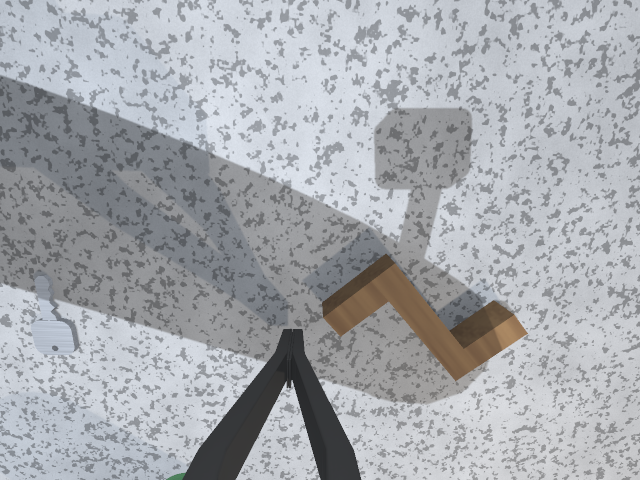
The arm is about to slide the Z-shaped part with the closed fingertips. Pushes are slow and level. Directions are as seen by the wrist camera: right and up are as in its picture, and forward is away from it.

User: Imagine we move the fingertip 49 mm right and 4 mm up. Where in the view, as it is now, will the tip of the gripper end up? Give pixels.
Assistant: (373, 335)

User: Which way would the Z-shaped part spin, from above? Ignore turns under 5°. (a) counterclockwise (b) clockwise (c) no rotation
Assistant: c
